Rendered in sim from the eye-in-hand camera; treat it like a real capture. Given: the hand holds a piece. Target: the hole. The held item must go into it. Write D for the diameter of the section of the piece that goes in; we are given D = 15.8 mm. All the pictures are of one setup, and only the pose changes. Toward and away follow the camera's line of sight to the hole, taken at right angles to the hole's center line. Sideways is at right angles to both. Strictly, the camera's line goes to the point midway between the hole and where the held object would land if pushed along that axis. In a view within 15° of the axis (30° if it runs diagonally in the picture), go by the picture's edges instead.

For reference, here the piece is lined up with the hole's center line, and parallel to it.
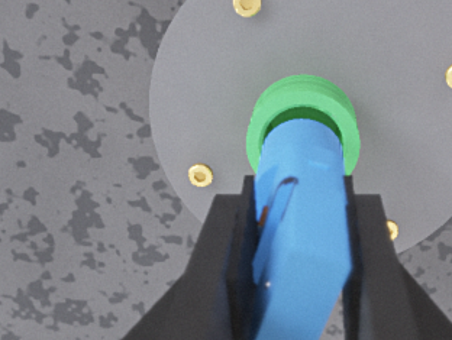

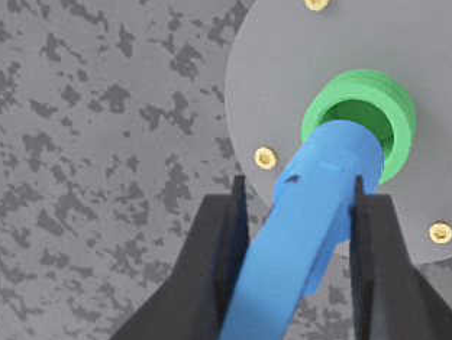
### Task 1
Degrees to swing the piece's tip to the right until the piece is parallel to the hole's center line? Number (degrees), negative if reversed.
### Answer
-0.1

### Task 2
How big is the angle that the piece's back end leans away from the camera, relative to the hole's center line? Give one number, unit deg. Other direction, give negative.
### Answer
+0.1

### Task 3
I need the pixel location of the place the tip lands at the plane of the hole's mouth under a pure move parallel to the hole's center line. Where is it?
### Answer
(354, 138)

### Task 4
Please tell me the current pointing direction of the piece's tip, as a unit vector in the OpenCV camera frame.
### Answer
[0.25, -0.46, 0.85]

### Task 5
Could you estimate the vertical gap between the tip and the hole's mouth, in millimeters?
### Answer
8 mm

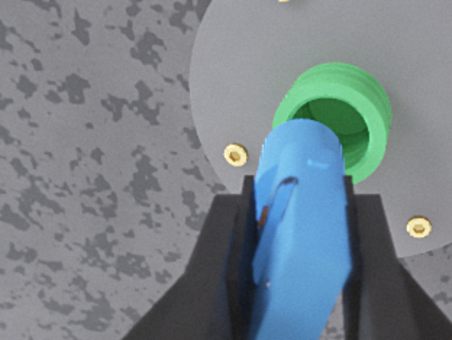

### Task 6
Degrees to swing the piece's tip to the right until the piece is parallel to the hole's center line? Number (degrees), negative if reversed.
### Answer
+9.0

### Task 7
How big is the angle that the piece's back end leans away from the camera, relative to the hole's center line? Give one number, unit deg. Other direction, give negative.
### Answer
-8.2

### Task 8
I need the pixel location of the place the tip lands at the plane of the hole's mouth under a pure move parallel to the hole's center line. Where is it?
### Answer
(305, 145)

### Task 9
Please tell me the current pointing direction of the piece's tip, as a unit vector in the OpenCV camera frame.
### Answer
[0.00, -0.47, 0.88]

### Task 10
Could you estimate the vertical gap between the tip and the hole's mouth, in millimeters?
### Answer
3 mm

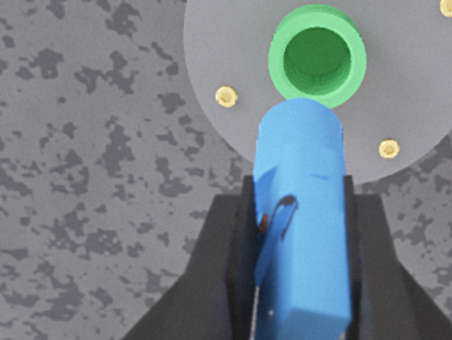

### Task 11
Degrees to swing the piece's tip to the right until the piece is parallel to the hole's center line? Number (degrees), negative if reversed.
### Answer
+0.8

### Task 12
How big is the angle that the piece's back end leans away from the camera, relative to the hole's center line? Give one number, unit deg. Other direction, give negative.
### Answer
+12.8

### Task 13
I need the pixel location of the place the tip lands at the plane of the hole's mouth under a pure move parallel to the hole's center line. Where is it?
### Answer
(304, 81)

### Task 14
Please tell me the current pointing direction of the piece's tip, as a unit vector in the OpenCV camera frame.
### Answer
[-0.01, -0.66, 0.75]

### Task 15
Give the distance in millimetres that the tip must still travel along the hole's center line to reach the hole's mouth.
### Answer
Hard to tell from nearly end-on: roughly 24 to 39 mm. A look from the side would settle it.

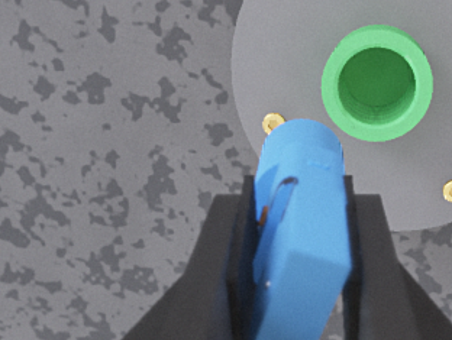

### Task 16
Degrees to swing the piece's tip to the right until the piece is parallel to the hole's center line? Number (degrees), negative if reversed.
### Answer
+6.4

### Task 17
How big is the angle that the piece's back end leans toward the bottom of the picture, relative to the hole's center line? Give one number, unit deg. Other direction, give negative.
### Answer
+5.4

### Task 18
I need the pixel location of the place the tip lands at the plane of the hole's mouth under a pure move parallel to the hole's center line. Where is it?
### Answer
(309, 134)

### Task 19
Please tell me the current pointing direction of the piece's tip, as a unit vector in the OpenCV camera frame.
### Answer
[0.00, -0.47, 0.88]

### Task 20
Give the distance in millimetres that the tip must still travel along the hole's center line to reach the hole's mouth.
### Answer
Hard to tell from nearly end-on: roughly 6 to 20 mm. A look from the side would settle it.

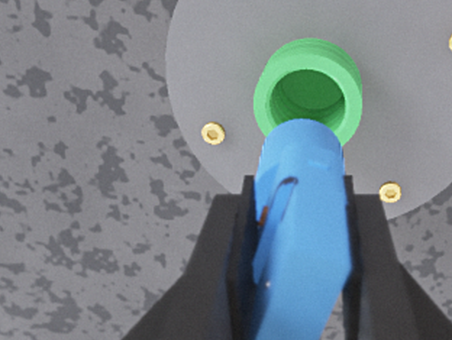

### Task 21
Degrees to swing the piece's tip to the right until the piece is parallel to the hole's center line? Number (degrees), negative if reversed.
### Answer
+3.3

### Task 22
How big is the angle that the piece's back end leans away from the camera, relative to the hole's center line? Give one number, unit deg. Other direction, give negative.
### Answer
-4.1

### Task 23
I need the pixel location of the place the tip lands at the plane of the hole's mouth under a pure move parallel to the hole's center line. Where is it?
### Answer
(307, 127)

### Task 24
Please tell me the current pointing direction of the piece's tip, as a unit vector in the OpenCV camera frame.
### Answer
[0.00, -0.47, 0.88]

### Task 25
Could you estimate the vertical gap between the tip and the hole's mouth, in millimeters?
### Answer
12 mm
